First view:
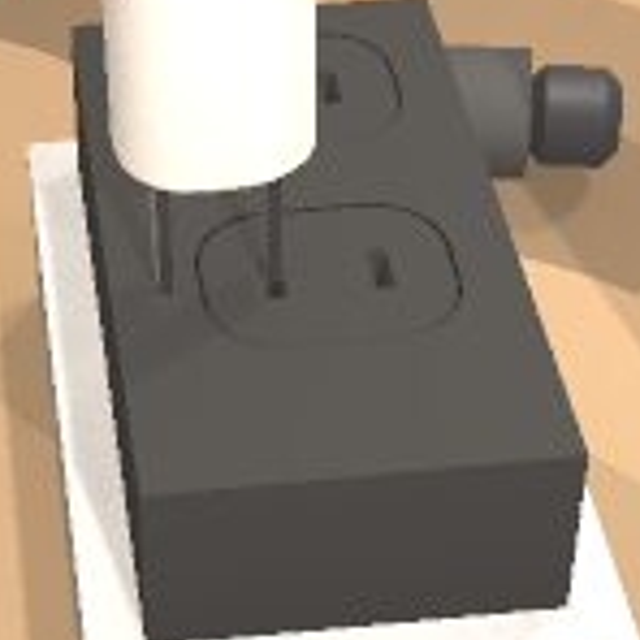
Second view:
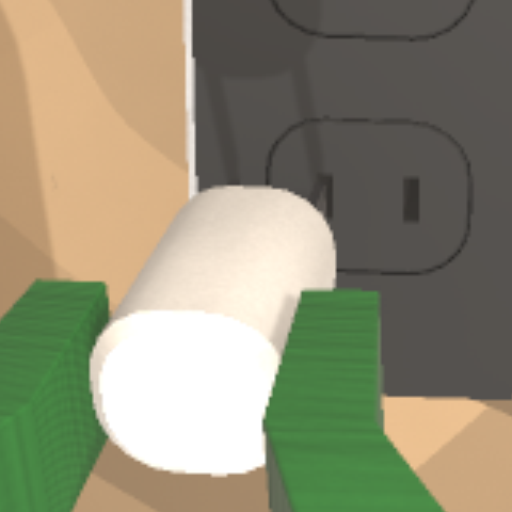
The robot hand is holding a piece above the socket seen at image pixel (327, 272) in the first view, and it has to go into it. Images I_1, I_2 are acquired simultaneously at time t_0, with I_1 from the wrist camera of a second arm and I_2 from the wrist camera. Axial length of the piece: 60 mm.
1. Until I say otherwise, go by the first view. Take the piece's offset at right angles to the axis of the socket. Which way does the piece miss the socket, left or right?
left

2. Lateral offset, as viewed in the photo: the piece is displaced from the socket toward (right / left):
Left

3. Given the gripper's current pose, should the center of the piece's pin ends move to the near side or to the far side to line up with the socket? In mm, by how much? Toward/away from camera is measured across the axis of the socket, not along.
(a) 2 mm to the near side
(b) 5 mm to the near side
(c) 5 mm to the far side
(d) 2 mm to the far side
d
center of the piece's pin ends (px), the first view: [217, 272]
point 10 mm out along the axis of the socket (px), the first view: [329, 207]
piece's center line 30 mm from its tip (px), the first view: [210, 64]
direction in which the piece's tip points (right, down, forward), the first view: [0.08, 0.75, 0.66]
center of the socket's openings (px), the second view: [368, 198]
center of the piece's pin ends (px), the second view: [278, 201]
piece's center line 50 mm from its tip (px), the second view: [205, 359]
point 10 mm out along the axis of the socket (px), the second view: [361, 223]
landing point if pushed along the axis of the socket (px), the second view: [280, 196]
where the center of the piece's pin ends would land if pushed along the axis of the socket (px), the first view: [217, 285]
